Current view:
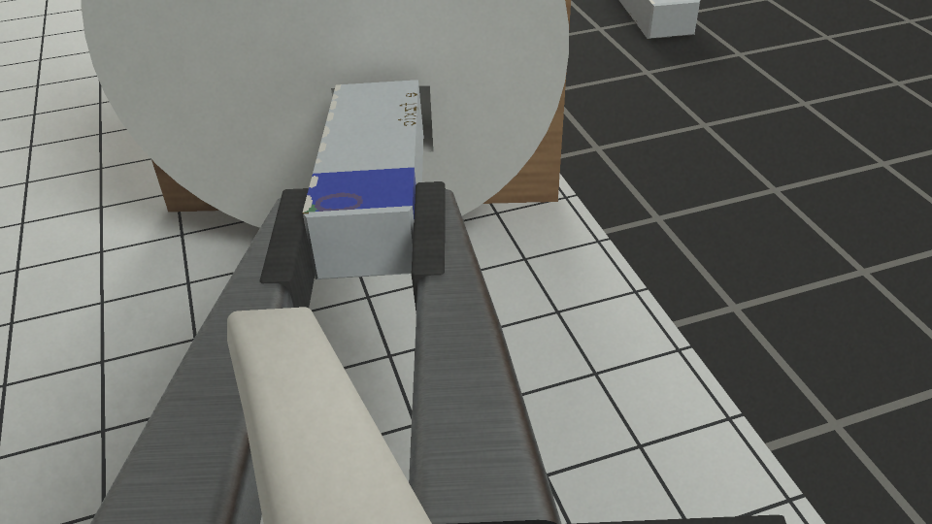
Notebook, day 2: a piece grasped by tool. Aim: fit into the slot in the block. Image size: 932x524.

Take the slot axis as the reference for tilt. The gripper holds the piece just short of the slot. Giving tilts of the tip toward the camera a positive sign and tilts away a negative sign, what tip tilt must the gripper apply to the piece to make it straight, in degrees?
+6°

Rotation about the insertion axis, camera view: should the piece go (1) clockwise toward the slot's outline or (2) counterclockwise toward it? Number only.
1

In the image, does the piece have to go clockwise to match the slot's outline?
Yes.

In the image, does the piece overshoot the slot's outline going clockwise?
No.

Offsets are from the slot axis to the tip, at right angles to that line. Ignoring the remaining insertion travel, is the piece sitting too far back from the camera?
No.

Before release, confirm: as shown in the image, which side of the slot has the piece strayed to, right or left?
Left

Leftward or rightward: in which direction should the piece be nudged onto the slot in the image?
Rightward
